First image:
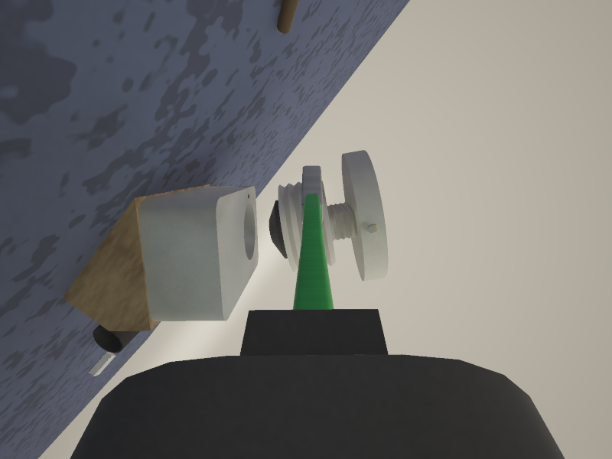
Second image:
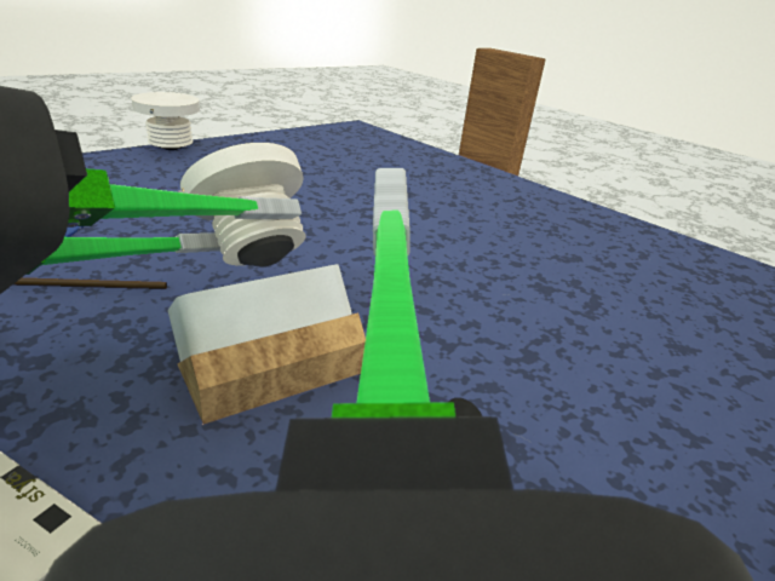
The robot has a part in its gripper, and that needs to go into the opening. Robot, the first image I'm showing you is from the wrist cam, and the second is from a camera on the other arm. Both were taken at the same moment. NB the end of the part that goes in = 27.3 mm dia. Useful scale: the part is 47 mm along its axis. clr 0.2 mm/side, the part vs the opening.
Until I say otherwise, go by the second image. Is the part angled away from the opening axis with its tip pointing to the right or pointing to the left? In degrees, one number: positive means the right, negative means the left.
+4

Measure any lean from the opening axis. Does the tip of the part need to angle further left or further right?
Further left

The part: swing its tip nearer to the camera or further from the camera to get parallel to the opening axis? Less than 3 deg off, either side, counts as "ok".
further

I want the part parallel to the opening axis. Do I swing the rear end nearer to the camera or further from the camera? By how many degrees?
nearer, 8 deg
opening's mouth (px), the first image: [250, 231]
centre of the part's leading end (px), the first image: [271, 231]
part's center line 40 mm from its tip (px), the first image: [357, 216]
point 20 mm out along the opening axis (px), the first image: [291, 230]
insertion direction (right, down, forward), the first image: [-1.00, 0.01, 0.01]
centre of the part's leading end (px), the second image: [270, 261]
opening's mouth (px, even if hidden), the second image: [286, 281]
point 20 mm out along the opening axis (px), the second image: [275, 241]
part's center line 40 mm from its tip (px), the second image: [245, 188]
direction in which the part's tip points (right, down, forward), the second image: [0.35, 0.92, -0.19]
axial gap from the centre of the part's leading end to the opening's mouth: 11 mm
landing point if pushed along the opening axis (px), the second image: [275, 284]
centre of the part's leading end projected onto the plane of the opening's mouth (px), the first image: [247, 231]
